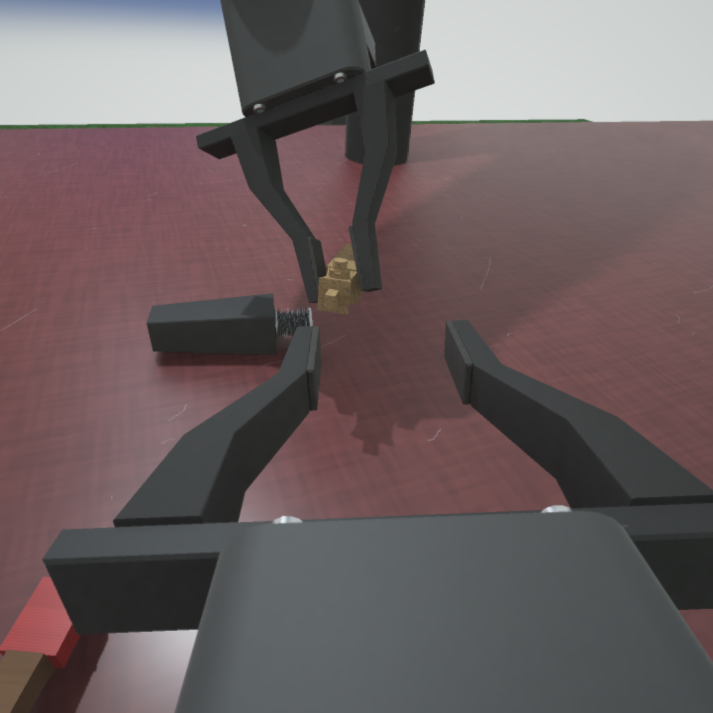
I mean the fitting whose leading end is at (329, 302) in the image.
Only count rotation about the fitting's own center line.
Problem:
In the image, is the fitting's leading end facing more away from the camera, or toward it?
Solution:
Toward
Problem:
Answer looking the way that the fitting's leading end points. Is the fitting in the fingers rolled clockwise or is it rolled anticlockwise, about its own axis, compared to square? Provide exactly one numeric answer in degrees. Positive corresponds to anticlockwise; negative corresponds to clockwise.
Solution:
22
